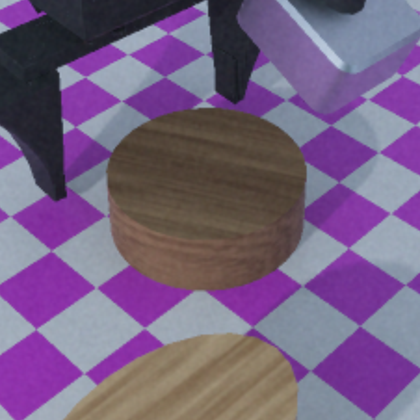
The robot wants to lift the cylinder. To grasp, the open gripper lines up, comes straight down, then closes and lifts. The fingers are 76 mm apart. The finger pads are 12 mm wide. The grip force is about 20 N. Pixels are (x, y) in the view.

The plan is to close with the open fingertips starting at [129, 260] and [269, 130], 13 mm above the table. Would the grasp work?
Yes.
